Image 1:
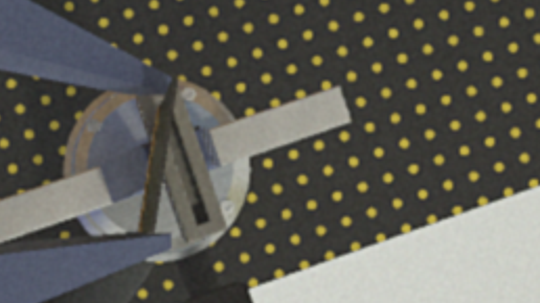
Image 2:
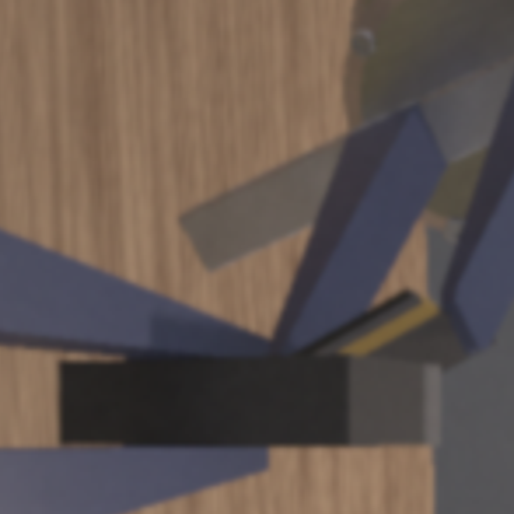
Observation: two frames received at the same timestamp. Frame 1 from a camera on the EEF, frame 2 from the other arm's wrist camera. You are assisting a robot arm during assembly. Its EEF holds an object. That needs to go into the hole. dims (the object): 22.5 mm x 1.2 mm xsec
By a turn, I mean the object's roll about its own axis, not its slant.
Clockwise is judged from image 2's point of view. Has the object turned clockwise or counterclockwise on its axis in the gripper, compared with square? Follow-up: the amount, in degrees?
counterclockwise, 8 degrees

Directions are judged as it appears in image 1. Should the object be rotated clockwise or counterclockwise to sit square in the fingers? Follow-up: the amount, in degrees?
counterclockwise, 8 degrees

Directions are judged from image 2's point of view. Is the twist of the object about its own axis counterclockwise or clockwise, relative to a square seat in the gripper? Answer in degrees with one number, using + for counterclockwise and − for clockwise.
8

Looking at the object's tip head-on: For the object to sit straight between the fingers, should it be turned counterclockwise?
no
